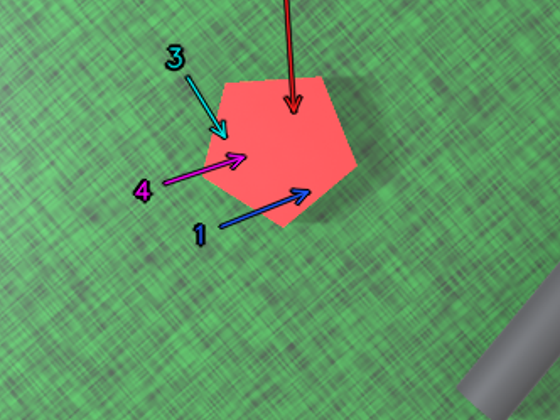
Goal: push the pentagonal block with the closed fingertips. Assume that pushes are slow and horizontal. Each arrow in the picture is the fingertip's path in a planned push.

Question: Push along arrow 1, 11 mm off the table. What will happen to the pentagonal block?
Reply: It slides, and turns counterclockwise by about 35° (seen from above).
